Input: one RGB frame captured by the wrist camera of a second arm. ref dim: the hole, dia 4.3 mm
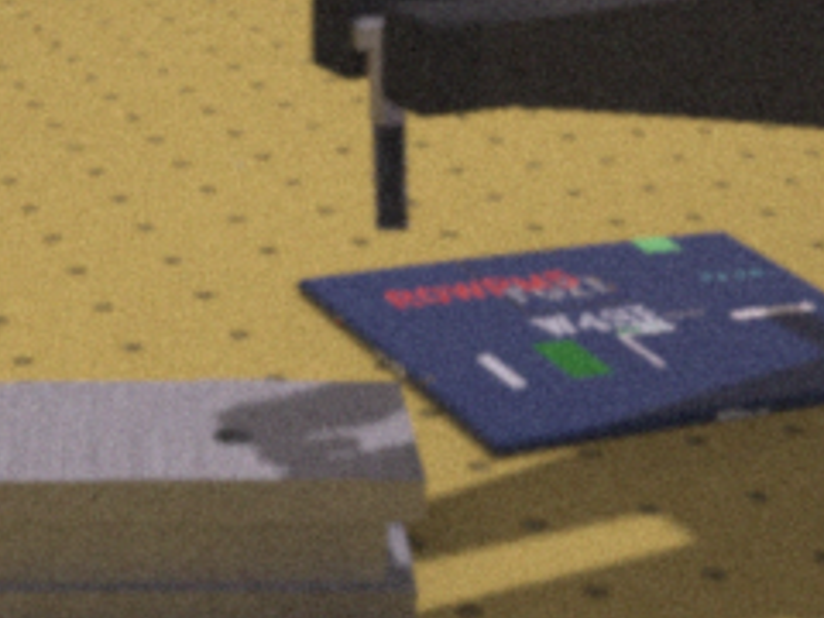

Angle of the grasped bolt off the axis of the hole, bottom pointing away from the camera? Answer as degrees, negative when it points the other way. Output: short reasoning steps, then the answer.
If it were straight, the grasped bolt would be seen about 70° from end-on
It's seen about 78° from end-on
Its tail end leans 78 - 70 = 8° away from the camera, so its bottom points towards the camera
Answer: -8

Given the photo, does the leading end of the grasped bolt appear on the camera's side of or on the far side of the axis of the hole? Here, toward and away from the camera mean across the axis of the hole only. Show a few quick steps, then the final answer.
Bottom at [392, 228], hole at [232, 436]
Gap along the axis ≈ 22.6 mm
Pushed straight in, it lands at [382, 419]
Its miss has a component of 23.4 px away from the camera
Scale that way ≈ 3.94 px/mm
Offset = 23.4 / 3.94 = 5.9 mm
Answer: far side

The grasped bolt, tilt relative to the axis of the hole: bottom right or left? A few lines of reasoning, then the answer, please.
Bottom at [392, 228]
10 mm back along its center line: [389, 136]
If it were straight, that would be at [395, 139]
The difference has a component of 6.3 px left
At about 9.6 px/mm, that's 6.3 / 9.6 = 0.7 mm
Its tail end leans asin(0.7 / 10) = 4° that way, so its bottom points right
Answer: right
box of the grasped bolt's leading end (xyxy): [373, 224, 411, 232]
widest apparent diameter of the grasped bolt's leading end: 38 px
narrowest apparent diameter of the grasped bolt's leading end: 7 px
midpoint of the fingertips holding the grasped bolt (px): [363, 43]
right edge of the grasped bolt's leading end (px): [411, 228]
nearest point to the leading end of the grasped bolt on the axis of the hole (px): [234, 241]
